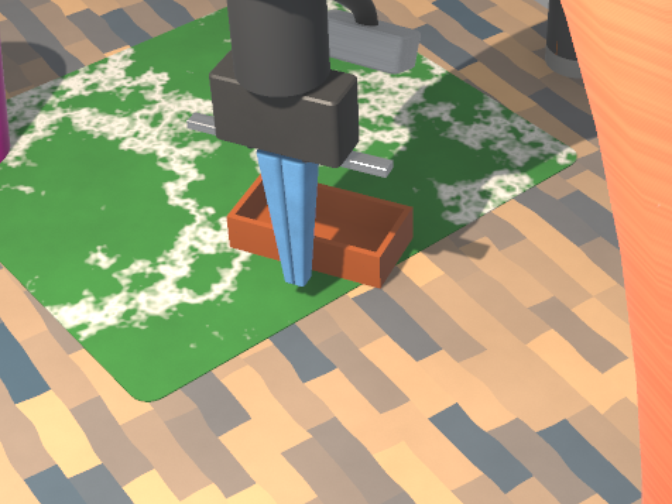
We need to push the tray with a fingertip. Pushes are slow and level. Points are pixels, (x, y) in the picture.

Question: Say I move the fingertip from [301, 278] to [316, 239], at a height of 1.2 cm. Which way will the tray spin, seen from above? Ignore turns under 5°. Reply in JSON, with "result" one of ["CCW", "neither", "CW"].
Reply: {"result": "neither"}
